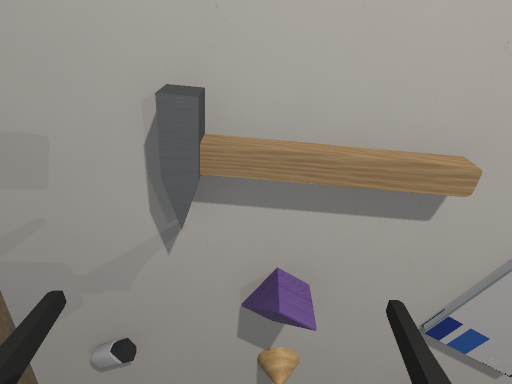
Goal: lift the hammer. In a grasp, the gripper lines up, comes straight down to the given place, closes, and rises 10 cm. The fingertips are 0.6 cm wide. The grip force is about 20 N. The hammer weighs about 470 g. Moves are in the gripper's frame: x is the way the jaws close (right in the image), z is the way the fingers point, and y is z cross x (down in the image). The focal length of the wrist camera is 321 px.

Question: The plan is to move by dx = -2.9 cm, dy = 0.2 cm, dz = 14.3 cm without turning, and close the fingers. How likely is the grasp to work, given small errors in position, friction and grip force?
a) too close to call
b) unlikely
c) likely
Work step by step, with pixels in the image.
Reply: Open fingertips: (132, 140) and (279, 144)
Their height above the table: 0.6 cm
Way in: a finger hits the hammer at (280, 150).
Answer: b

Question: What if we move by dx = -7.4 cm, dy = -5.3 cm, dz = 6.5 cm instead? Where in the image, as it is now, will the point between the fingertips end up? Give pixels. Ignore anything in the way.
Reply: (62, 84)

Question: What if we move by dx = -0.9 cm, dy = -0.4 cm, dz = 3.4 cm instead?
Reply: (211, 227)
